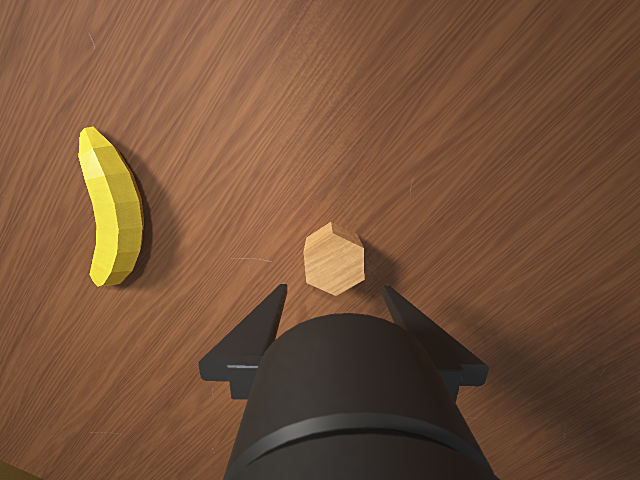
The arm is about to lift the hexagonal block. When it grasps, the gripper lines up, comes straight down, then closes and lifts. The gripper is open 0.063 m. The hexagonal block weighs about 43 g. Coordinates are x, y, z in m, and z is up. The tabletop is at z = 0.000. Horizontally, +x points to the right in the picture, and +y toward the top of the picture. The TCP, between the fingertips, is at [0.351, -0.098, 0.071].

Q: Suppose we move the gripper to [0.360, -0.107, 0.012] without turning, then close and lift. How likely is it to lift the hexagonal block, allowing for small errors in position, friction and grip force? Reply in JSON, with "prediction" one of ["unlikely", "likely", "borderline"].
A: {"prediction": "borderline"}

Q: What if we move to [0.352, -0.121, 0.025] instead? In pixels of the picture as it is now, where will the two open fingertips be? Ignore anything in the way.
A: [296, 285] and [368, 287]

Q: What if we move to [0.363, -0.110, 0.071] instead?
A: [305, 303] and [398, 305]

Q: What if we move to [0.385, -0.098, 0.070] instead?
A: [338, 287] and [432, 289]

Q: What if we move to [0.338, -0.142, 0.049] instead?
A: [276, 323] and [354, 325]
